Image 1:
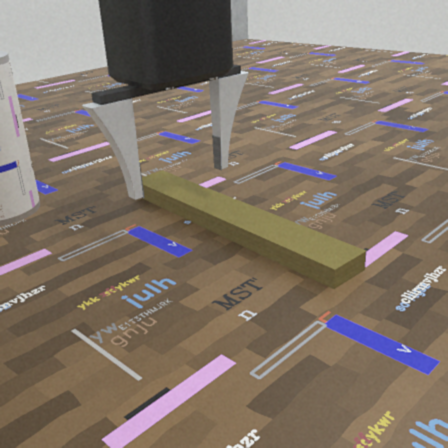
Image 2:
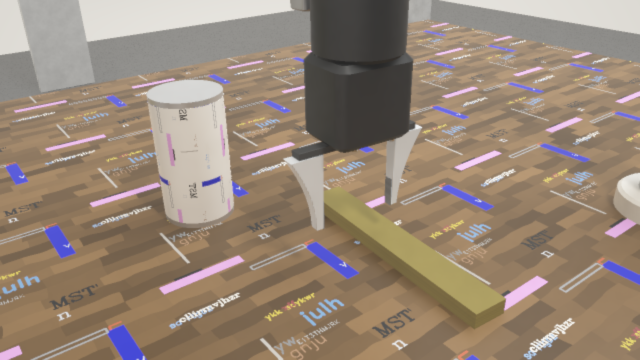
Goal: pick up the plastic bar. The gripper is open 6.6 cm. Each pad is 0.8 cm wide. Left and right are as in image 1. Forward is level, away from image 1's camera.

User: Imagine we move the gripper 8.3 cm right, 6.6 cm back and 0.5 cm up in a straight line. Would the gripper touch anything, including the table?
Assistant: No
